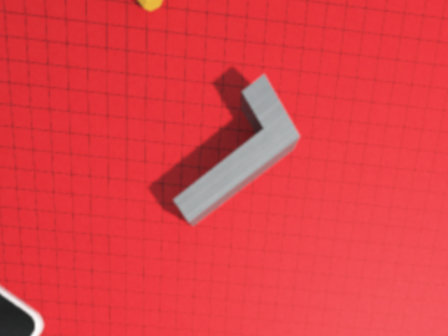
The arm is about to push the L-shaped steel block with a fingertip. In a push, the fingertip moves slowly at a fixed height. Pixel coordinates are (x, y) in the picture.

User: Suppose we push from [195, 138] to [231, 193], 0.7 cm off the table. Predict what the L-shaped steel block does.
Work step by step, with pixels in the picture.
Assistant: In the picture, it goes mostly down.
The center of mass is at [241, 160].
The push's line passes left of the center of mass.
Pushing down, left of the center of mass, turns it counterclockwise.
Answer: It slides, and turns counterclockwise by about 35° (seen from above).
